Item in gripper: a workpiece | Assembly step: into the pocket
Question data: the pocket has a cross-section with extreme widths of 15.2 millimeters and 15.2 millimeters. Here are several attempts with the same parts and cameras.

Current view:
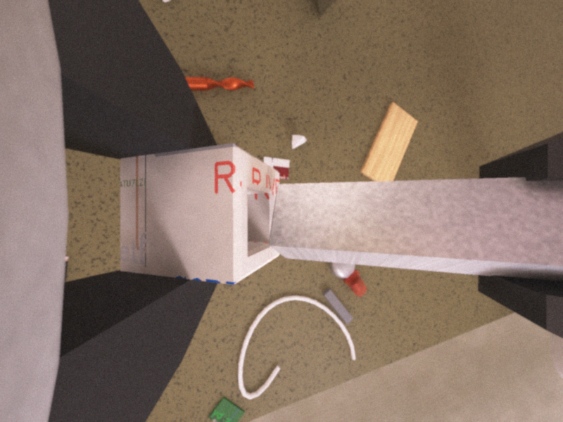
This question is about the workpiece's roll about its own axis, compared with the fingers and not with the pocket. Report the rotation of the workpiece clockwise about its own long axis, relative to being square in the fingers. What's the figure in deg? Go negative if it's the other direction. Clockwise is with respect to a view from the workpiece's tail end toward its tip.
22
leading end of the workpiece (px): (281, 223)
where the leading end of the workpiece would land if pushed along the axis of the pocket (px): (260, 223)
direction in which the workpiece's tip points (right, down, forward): [-0.96, -0.01, 0.29]

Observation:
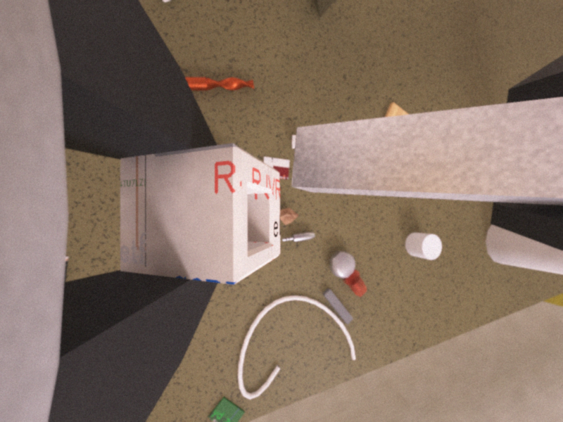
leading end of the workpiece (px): (304, 163)
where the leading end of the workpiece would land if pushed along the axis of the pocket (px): (269, 166)
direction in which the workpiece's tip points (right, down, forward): [-0.88, -0.10, 0.47]

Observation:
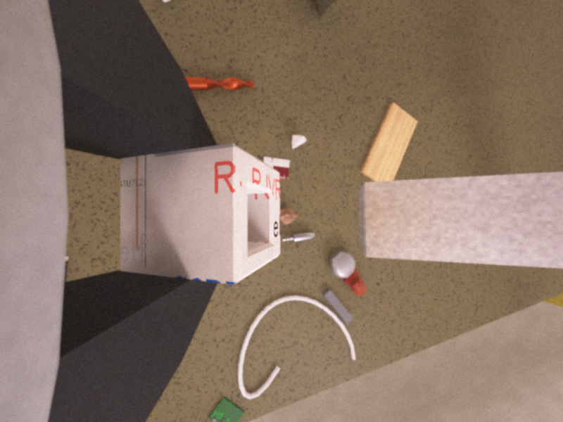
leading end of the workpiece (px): (361, 218)
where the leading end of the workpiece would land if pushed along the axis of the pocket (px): (262, 218)
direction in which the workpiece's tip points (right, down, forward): [-0.95, 0.01, 0.31]

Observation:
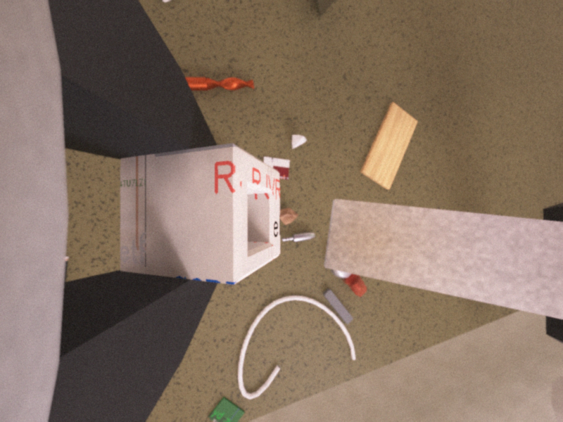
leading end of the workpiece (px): (331, 233)
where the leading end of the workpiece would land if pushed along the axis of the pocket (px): (264, 231)
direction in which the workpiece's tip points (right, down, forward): [-0.94, -0.12, 0.33]

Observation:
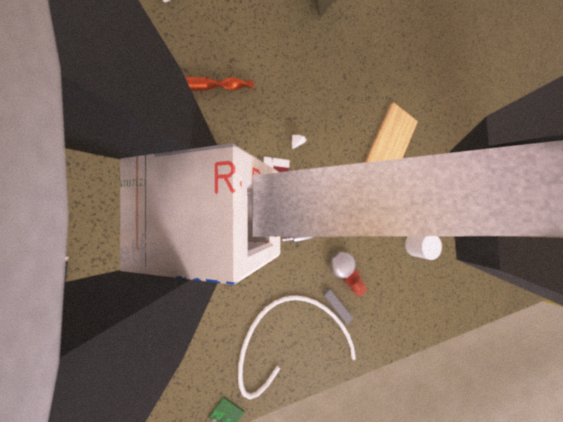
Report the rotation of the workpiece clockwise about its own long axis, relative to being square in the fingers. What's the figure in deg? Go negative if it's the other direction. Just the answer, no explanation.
0
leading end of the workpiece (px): (264, 209)
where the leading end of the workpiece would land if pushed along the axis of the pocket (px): (262, 209)
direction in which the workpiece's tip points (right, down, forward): [-0.95, 0.04, 0.32]

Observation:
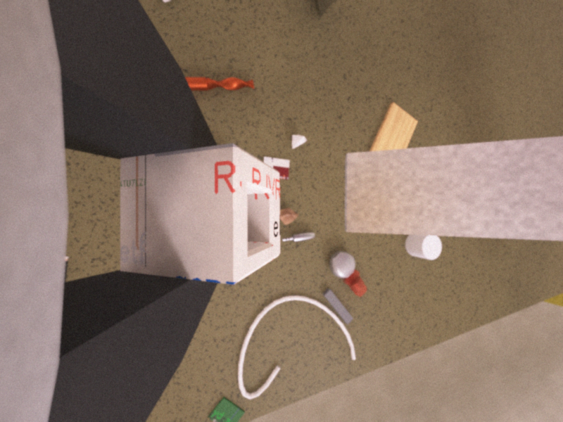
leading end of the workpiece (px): (345, 195)
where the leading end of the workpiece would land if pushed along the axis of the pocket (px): (257, 198)
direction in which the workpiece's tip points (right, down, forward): [-0.95, -0.01, 0.31]

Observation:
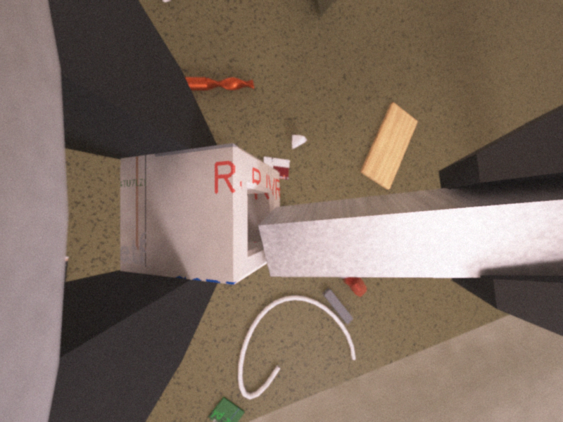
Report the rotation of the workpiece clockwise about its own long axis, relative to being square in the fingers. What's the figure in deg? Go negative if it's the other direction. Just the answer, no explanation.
-19
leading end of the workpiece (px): (272, 239)
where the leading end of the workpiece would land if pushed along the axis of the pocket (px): (268, 238)
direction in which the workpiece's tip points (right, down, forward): [-0.95, 0.10, 0.31]
